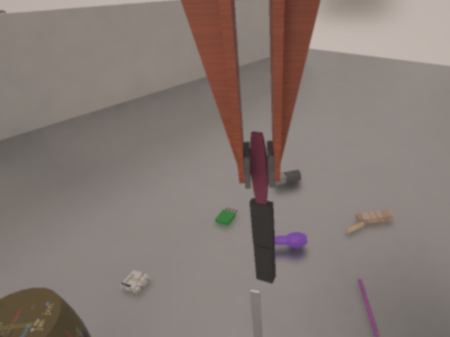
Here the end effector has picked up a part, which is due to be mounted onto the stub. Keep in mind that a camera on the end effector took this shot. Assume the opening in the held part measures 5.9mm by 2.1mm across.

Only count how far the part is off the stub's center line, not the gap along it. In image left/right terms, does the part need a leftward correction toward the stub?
Yes
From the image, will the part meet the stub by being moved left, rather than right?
Yes
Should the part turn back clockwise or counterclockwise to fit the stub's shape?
counterclockwise
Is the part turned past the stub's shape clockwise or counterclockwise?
clockwise
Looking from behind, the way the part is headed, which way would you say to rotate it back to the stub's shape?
Counterclockwise.
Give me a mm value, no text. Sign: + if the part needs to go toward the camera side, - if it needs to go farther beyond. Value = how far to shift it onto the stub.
-1.3
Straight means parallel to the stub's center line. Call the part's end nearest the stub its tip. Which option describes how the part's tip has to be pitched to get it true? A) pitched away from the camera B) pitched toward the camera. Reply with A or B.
A
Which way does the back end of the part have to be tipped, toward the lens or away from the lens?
Toward the lens
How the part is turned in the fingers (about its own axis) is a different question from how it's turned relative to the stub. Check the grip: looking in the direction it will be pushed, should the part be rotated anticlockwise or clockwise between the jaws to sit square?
It should be rotated anticlockwise between the jaws.
